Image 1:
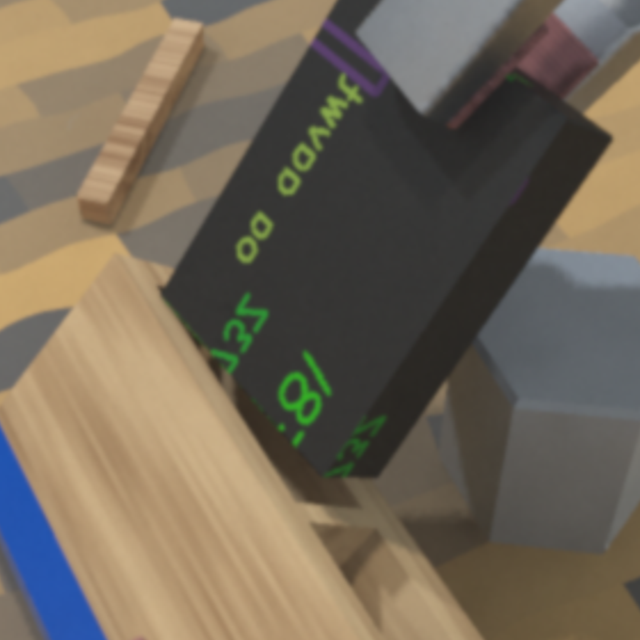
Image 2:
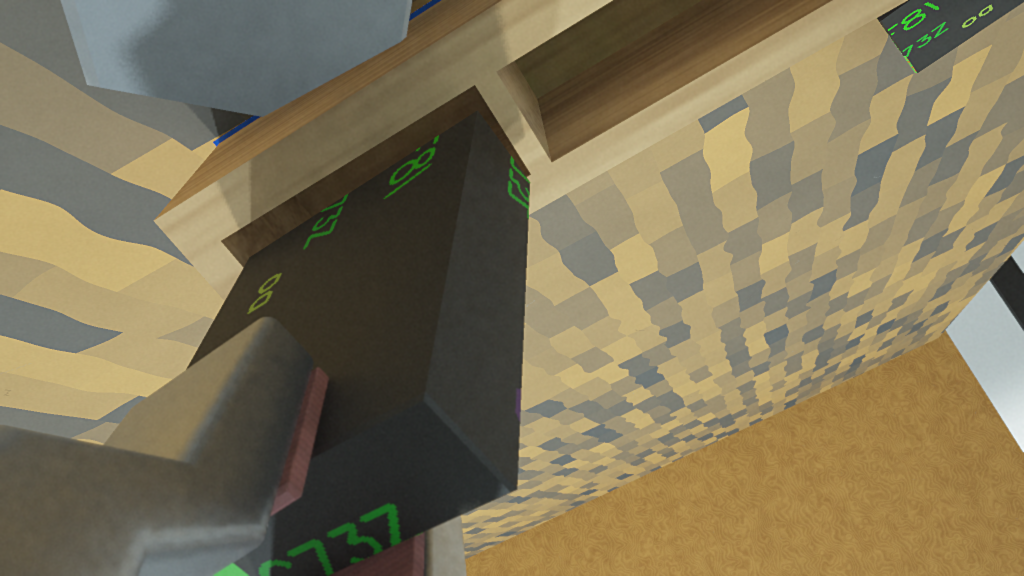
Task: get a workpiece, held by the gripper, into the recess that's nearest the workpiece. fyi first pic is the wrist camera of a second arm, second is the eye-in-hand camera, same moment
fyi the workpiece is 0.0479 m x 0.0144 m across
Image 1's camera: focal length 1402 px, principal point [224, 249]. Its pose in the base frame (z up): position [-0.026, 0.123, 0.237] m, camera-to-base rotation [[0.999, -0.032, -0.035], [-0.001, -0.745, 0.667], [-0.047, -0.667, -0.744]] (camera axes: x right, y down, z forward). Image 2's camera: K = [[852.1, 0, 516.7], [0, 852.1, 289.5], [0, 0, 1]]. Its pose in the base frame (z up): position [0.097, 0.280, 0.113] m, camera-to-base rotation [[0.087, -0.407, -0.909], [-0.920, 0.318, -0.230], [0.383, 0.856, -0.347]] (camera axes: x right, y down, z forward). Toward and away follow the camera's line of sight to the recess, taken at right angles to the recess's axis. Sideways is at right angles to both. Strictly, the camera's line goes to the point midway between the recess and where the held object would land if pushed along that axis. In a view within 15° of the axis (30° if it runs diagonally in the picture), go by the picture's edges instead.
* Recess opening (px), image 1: [255, 392]
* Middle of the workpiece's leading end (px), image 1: [263, 384]
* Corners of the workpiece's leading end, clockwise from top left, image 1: [161, 298], [213, 305], [373, 478], [321, 477]
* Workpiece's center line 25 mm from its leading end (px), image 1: [340, 265]
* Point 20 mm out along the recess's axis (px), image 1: [326, 308]
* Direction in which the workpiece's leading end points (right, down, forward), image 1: [-0.50, 0.81, 0.31]
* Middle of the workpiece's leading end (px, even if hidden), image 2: [385, 219]
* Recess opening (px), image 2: [374, 208]
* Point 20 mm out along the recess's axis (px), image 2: [359, 260]
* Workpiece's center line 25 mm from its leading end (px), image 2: [357, 305]
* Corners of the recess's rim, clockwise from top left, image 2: [220, 240], [474, 84], [531, 174], [285, 316]
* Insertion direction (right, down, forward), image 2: [-0.04, -0.47, 0.88]
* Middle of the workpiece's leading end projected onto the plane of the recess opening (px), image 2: [387, 212]
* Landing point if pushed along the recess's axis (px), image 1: [252, 397]
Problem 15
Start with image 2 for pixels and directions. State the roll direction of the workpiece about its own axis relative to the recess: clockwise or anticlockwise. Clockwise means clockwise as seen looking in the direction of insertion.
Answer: Anticlockwise
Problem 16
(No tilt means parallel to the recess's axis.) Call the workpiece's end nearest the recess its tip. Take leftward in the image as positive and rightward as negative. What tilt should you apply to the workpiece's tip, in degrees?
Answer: 2.2°
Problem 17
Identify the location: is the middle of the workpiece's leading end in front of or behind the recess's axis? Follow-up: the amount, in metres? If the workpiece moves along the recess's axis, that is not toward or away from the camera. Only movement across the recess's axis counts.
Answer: 0.000 m
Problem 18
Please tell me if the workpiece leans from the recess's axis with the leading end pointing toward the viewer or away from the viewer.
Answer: Toward
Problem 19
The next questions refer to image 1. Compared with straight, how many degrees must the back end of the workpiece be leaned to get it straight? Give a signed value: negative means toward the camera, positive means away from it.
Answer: -1.5°
